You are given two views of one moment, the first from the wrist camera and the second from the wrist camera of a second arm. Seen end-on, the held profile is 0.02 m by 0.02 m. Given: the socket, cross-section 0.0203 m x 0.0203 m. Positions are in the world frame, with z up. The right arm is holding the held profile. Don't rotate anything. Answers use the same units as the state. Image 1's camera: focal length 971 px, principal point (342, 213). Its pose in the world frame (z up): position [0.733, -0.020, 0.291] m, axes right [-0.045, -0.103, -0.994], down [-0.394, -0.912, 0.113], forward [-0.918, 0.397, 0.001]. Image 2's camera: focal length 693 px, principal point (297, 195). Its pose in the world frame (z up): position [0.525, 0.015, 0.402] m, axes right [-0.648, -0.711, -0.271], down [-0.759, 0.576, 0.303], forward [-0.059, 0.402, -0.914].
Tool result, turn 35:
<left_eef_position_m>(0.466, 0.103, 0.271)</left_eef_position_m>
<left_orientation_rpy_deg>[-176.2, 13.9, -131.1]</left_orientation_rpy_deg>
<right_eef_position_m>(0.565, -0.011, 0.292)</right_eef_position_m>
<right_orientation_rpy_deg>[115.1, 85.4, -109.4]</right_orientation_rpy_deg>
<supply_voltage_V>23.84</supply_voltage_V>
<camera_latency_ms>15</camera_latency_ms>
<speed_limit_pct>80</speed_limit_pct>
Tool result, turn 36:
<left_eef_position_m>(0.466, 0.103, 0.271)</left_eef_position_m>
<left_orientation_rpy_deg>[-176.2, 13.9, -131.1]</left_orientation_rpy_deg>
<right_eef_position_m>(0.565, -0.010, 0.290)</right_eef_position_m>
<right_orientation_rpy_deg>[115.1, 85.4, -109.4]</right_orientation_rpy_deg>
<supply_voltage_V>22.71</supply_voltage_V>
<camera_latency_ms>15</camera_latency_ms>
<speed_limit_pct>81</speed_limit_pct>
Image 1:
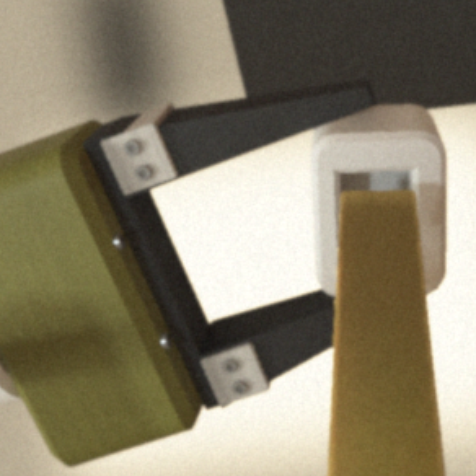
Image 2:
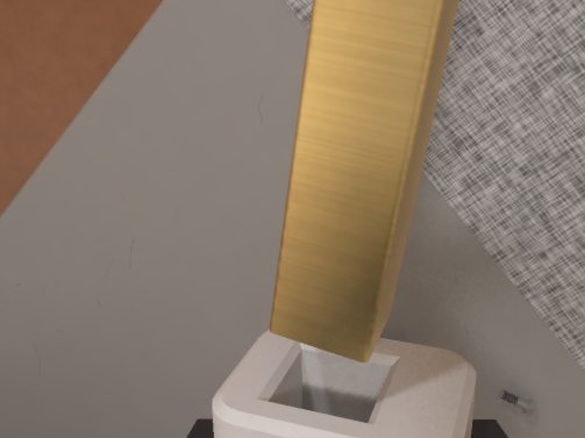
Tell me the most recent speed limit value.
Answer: 81%

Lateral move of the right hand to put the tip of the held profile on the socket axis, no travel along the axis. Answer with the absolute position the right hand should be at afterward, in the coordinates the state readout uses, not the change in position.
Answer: (0.565, -0.010, 0.290)

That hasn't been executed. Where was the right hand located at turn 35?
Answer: (0.565, -0.011, 0.292)
